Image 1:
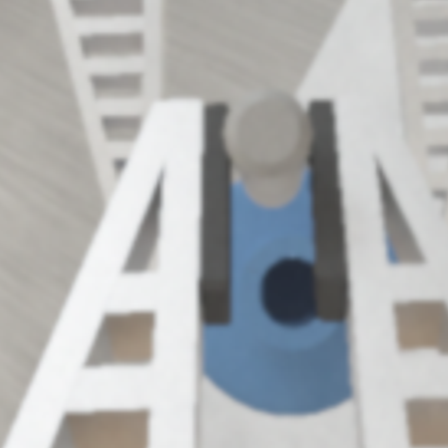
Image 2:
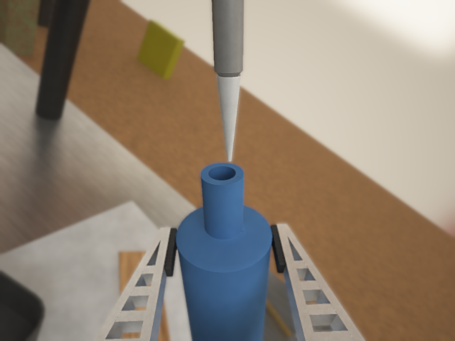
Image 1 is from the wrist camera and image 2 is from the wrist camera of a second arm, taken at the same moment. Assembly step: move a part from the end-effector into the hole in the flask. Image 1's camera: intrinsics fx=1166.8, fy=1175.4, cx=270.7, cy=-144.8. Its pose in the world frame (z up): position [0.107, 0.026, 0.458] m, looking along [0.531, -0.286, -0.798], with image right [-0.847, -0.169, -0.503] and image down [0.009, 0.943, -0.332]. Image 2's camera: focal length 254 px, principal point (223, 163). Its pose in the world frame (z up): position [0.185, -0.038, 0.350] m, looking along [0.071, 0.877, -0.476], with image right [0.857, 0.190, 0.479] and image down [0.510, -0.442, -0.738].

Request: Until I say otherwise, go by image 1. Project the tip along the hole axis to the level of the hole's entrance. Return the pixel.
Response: (273, 194)
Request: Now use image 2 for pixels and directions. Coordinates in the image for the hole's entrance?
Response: (222, 172)
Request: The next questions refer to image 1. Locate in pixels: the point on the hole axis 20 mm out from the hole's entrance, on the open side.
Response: (295, 295)
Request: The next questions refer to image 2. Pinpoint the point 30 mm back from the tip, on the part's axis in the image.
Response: (228, 40)
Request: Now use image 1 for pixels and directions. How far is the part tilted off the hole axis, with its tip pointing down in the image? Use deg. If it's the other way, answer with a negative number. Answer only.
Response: +0.1
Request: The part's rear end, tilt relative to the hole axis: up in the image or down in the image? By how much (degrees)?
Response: Up, 0.1 deg
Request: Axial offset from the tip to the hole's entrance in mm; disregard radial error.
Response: 12 mm
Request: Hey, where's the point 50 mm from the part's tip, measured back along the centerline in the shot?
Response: (270, 155)
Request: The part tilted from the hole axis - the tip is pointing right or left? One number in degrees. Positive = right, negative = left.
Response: +0.2
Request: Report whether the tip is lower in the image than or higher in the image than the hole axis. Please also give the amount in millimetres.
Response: Higher, 13 mm
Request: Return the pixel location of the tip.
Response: (273, 189)
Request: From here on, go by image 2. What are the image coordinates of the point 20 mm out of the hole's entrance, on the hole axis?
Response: (220, 116)
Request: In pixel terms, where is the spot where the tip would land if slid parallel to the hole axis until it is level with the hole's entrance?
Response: (229, 195)
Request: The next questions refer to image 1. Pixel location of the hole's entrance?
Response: (292, 291)
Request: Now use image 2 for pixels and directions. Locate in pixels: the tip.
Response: (229, 160)
